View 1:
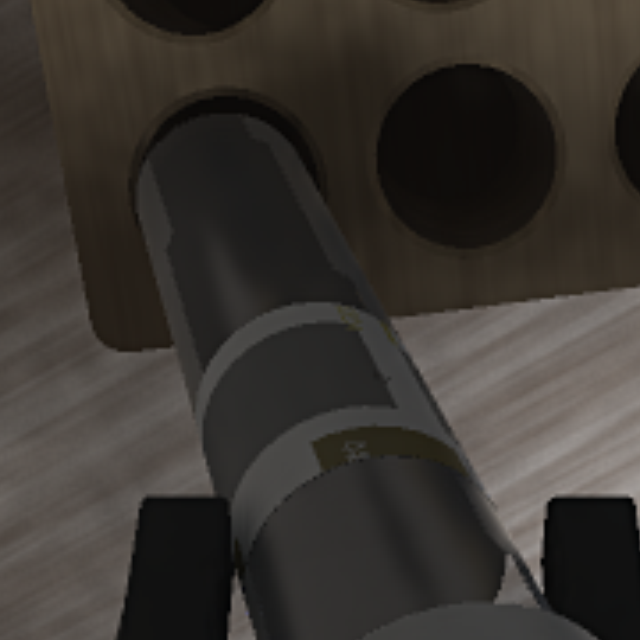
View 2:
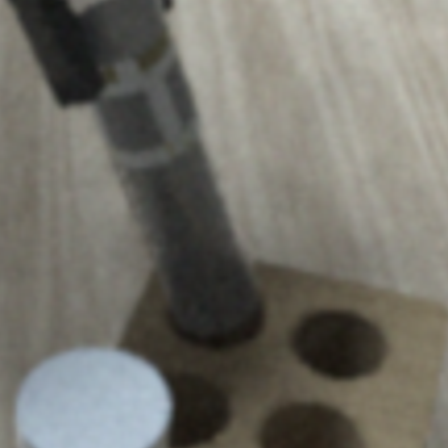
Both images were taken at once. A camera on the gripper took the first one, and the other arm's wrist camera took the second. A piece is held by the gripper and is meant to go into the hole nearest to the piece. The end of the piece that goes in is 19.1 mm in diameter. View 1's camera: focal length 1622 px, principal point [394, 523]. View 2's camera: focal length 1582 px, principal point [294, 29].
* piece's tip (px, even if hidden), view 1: [221, 194]
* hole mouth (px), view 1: [228, 190]
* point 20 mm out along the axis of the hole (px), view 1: [213, 212]
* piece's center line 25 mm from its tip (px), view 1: [257, 282]
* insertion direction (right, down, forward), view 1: [-0.02, -0.31, 0.95]
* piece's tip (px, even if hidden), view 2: [217, 300]
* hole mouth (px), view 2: [216, 311]
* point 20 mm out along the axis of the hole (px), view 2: [221, 241]
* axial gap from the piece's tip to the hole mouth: 2.8 mm
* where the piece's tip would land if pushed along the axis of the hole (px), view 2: [216, 309]
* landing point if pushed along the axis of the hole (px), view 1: [223, 191]
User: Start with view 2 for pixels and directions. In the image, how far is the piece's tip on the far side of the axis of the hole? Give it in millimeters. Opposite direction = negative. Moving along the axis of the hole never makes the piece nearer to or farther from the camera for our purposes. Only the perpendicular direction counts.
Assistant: +0.6
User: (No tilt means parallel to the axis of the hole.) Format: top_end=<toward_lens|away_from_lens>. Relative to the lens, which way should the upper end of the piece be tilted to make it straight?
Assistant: top_end=away_from_lens
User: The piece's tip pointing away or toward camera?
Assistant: away
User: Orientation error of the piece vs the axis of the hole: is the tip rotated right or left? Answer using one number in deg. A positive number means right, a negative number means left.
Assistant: +17
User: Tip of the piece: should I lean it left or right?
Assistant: Left.
